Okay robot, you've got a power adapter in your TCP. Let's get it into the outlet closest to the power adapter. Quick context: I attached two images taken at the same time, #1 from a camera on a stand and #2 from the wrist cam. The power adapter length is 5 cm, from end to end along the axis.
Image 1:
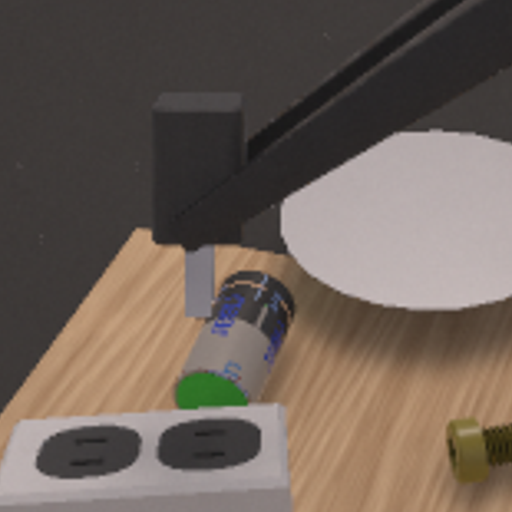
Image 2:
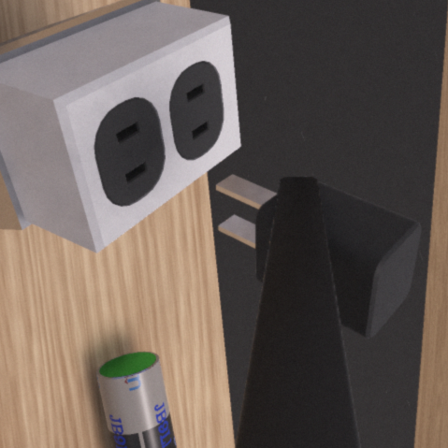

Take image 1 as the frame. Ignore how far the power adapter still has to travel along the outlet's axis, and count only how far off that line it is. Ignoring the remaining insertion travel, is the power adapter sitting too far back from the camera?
Yes.
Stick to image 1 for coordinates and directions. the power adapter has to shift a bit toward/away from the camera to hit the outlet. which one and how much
toward, 5 mm
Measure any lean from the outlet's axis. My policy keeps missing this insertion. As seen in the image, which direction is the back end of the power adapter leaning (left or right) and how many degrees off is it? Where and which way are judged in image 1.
Right, 4.3 degrees
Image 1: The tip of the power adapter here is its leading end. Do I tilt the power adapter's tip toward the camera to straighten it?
No.
